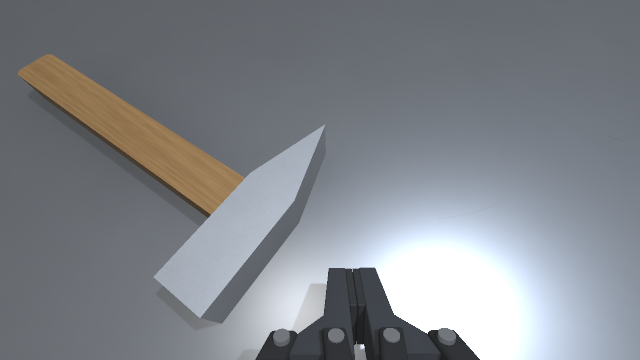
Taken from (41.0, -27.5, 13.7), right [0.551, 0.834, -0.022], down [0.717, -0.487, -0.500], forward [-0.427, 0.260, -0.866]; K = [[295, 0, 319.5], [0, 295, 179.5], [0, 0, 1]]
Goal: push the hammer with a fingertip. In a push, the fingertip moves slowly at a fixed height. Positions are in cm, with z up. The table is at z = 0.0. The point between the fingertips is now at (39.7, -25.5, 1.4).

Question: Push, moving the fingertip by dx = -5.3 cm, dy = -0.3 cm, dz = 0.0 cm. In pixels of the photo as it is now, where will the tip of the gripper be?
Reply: (278, 192)

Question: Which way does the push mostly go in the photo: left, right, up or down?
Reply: up

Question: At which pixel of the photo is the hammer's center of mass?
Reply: (237, 213)

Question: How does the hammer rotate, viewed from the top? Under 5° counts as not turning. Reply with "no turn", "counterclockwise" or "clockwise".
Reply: counterclockwise

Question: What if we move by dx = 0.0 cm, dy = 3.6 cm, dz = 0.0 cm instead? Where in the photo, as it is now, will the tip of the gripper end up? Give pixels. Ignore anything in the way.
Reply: (418, 238)

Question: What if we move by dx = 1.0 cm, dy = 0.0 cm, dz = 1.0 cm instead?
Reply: (371, 307)
